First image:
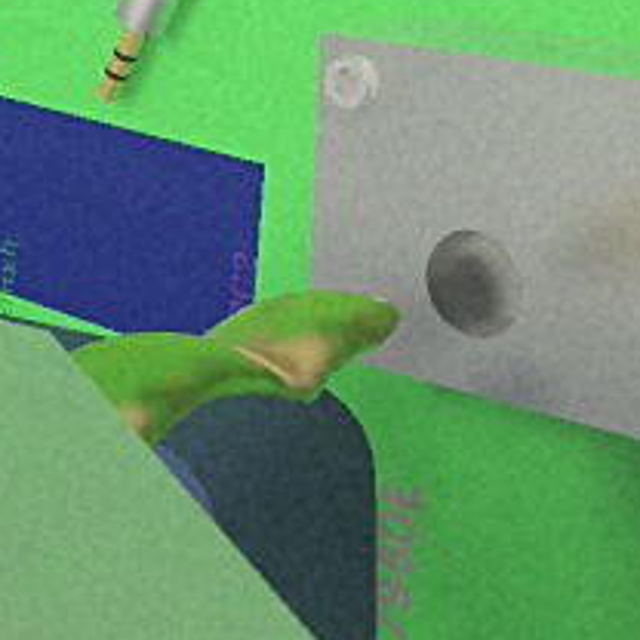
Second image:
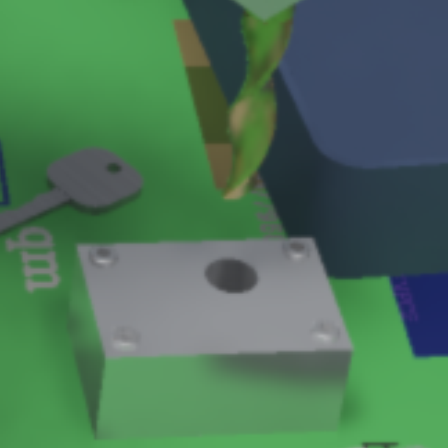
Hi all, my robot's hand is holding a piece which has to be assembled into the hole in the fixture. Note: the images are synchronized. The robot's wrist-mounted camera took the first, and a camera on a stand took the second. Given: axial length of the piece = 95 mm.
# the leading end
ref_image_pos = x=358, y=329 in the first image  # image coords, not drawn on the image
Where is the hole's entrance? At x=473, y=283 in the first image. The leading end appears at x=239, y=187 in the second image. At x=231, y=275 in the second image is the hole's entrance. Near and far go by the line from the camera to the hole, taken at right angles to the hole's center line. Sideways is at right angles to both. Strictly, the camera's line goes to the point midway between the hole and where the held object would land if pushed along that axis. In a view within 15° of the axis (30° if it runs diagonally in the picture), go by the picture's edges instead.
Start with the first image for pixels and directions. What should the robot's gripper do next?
Shift the piece 1 mm toward the top of the picture and 1 mm further from the camera. Then guide it straight in.

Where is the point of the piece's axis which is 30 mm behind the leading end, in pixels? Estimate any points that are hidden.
x=194, y=378

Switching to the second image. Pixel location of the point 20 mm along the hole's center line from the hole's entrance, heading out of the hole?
x=242, y=211

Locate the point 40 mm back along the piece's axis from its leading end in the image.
x=261, y=54

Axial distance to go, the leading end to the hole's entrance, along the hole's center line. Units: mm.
27 mm

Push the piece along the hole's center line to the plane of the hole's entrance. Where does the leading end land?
x=225, y=276

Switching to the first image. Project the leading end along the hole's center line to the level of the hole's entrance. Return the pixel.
x=485, y=285
